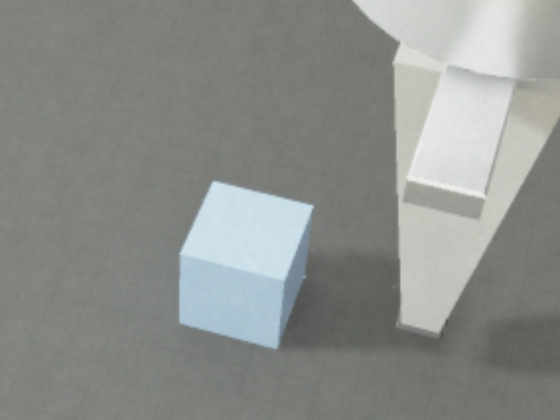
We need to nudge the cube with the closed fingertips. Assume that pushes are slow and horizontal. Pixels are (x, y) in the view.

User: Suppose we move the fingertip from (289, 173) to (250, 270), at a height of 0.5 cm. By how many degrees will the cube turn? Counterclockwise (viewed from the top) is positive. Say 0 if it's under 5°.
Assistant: 0

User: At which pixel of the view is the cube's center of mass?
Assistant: (245, 265)

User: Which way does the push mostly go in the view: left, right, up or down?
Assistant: down
